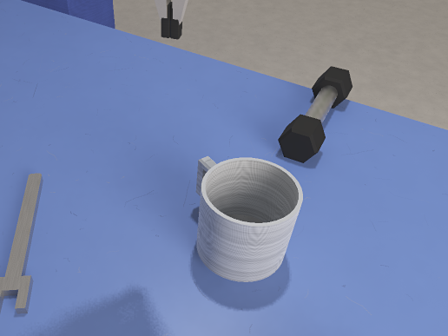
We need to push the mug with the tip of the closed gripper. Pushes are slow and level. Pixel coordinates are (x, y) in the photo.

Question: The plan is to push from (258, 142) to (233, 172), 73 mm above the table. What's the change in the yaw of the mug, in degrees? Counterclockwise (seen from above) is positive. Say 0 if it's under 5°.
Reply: 12
